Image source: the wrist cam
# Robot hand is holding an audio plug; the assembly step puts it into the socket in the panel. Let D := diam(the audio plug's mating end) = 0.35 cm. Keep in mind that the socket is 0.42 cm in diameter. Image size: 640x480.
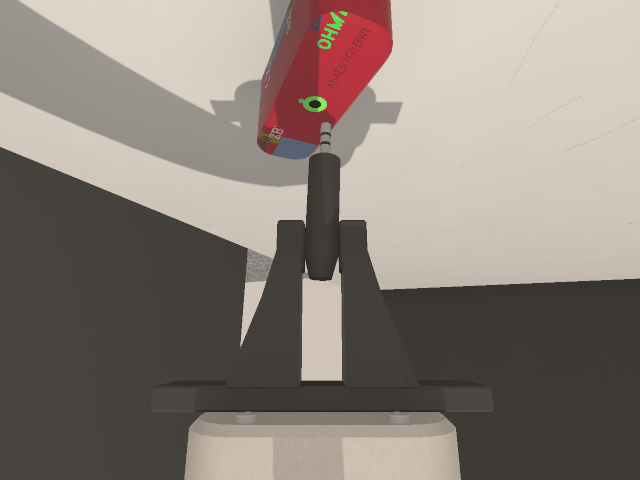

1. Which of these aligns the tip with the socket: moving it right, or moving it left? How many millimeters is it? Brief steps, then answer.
Tip at (326, 124), socket at (315, 104)
Gap along the axis ≈ 5.7 mm
Pushed straight in, it lands at (326, 109)
Its miss has a component of 11.3 px right
Scale that way ≈ 2.91 px/mm
Offset = 11.3 / 2.91 = 3.9 mm
=> Left, 3.9 mm
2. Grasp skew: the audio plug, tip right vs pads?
Yes
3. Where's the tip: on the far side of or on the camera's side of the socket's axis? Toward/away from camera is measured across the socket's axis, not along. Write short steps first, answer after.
Tip at (326, 124), socket at (315, 104)
Gap along the axis ≈ 5.7 mm
Pushed straight in, it lands at (326, 109)
Its miss has a component of 5.5 px away from the camera
Scale that way ≈ 1.88 px/mm
Offset = 5.5 / 1.88 = 2.9 mm
=> Far side
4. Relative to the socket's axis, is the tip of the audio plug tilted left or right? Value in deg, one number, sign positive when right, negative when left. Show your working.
Tip at (326, 124)
50 mm back along its center line: (320, 266)
If it were straight, that would be at (324, 267)
The difference has a component of 3.2 px left
At about 3.3 px/mm, that's 3.2 / 3.3 = 1.0 mm
Its tail end leans asin(1.0 / 50) = 1° that way, so its tip points right
=> 1
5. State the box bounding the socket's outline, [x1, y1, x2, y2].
[308, 100, 321, 108]
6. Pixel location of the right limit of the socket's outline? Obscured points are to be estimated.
(321, 104)
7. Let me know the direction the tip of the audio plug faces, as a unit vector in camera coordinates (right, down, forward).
[0.04, -0.96, 0.28]
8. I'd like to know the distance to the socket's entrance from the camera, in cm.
12.7 cm
